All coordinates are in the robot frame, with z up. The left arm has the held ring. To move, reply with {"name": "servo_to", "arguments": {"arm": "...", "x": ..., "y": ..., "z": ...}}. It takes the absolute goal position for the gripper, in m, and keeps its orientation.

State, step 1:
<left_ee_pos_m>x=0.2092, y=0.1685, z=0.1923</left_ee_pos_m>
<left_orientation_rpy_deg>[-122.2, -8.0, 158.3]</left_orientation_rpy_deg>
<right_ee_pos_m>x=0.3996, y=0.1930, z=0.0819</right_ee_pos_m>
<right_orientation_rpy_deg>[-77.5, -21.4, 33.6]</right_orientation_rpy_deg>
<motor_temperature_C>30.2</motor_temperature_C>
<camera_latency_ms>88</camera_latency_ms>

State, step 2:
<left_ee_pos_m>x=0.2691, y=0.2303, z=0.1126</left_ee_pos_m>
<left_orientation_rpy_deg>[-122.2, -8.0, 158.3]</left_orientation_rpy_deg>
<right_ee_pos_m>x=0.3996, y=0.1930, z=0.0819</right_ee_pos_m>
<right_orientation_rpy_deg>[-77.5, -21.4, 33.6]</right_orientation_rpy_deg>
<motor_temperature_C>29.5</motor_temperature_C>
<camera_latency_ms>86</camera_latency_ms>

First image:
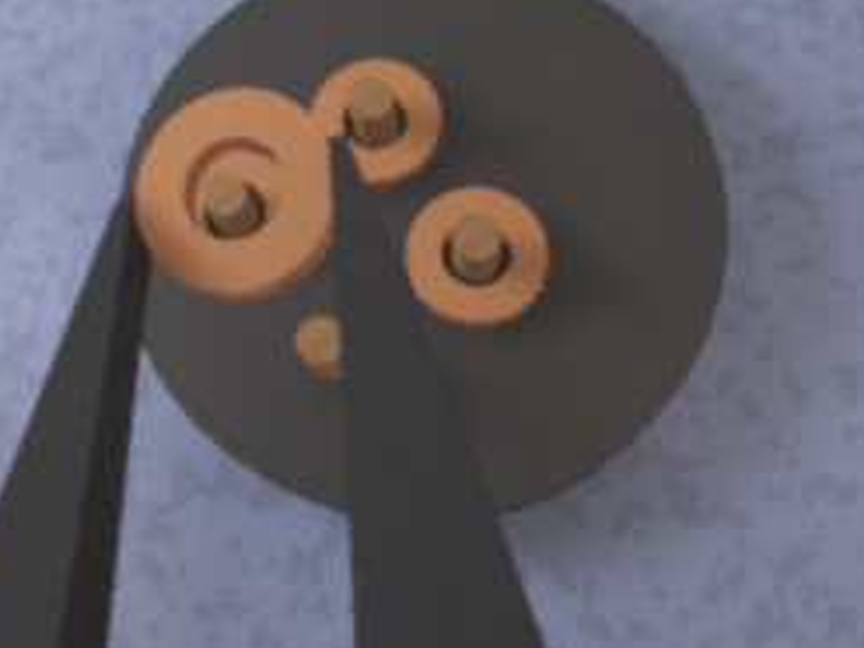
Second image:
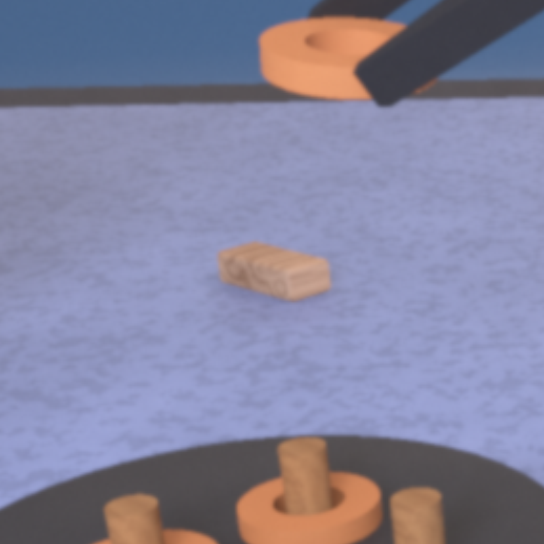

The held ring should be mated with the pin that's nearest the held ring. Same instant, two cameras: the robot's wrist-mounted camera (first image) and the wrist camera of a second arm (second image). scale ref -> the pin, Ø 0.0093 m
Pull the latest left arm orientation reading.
[-122.2, -8.0, 158.3]
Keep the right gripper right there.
{"name": "servo_to", "arguments": {"arm": "right", "x": 0.3996, "y": 0.1930, "z": 0.0819}}
